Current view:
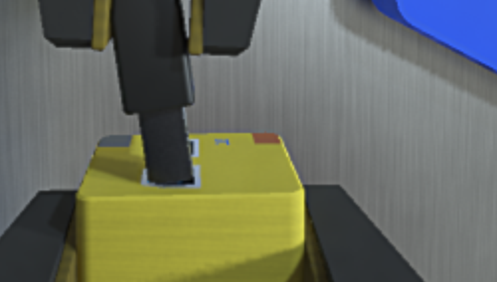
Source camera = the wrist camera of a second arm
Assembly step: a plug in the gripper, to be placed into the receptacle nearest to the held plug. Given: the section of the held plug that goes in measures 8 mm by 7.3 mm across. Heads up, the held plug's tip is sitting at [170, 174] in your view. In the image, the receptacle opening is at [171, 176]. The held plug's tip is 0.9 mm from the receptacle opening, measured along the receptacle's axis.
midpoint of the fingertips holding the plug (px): [149, 45]
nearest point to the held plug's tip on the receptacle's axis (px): [171, 171]
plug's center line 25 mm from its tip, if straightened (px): [169, 23]

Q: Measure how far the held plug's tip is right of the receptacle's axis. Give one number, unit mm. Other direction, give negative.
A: 0

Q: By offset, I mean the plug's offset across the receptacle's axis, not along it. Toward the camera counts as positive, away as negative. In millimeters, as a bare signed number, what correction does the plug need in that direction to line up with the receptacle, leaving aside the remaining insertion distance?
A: -2

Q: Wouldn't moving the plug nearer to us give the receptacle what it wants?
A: No
